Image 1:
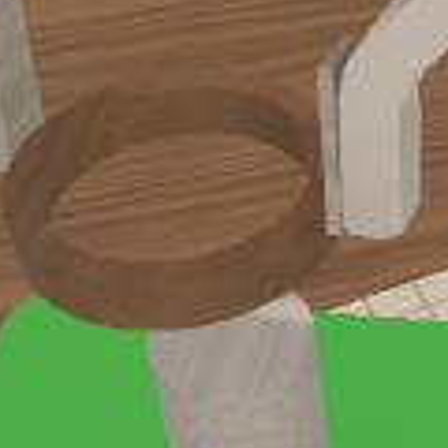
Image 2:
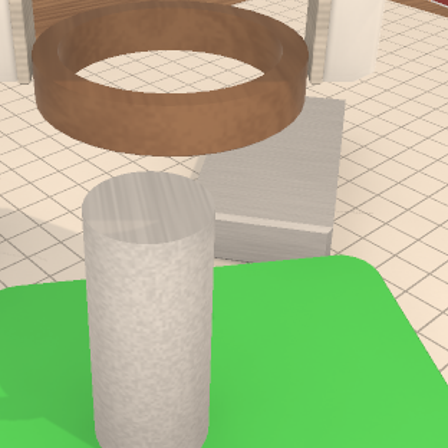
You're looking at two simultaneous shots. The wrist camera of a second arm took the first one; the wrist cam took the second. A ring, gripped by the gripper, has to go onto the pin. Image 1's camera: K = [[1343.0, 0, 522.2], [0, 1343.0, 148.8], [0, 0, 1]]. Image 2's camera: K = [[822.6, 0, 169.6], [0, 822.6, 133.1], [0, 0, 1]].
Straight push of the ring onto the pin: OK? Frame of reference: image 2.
Yes. It's lined up and straight, so push it straight on.
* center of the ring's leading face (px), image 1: [184, 214]
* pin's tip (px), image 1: [231, 334]
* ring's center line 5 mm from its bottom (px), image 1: [178, 182]
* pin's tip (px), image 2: [148, 205]
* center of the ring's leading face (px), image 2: [170, 91]
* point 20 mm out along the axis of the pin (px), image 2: [147, 91]
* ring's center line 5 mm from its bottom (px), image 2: [170, 60]
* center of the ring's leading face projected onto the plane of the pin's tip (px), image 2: [170, 205]
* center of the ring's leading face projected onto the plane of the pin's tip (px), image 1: [206, 329]
